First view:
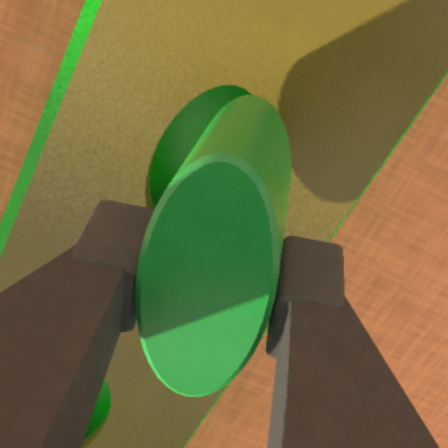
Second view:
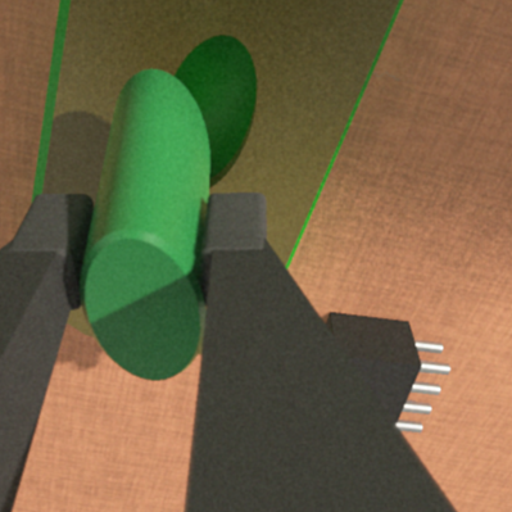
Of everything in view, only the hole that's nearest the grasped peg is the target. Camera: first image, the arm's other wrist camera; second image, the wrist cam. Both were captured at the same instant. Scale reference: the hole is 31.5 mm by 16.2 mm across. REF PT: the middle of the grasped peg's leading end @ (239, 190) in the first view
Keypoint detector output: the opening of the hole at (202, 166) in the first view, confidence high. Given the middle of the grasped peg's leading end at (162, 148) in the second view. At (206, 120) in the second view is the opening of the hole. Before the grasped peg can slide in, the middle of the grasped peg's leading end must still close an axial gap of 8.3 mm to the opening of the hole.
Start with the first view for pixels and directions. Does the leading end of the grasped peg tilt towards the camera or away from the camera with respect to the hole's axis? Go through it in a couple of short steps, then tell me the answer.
Leading end at (239, 190)
30 mm back along its center line: (212, 266)
If it were straight, that would be at (214, 305)
The difference has a component of 35.3 px towards the camera
At about 6.54 px/mm, that's 35.3 / 6.54 = 5.4 mm
Its tail end leans asin(5.4 / 30) = 10° that way, so its leading end points away from the camera
Answer: away
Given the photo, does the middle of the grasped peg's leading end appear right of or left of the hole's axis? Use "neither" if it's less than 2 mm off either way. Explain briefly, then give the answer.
Leading end at (239, 190), hole at (202, 166)
Gap along the axis ≈ 8.3 mm
Pushed straight in, it lands at (244, 167)
Its miss has a component of 40.8 px right
Scale that way ≈ 6.02 px/mm
Offset = 40.8 / 6.02 = 6.8 mm
Answer: right
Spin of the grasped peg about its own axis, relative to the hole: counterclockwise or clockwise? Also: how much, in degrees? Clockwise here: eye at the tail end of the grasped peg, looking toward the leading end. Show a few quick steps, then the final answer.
Across its leading end, its midline runs from (194, 181) to (283, 200)
Matched to the hole, that would run from (199, 168) to (278, 212)
So it's rolled about 18° counterclockwise
Answer: counterclockwise, 18°
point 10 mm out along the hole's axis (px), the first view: (193, 194)
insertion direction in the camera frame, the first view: [-0.01, -0.57, 0.82]
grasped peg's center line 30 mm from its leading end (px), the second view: (148, 284)
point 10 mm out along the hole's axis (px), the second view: (202, 145)
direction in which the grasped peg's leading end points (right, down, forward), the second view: [-0.04, -0.71, 0.70]
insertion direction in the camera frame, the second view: [-0.01, -0.57, 0.82]
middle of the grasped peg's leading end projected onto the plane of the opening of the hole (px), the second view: (167, 127)
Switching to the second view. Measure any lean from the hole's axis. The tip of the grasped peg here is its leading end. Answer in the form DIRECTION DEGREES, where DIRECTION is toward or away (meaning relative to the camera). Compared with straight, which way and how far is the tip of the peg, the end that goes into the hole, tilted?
toward 10
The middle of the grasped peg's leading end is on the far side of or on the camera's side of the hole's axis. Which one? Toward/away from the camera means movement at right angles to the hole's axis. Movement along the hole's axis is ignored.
far side
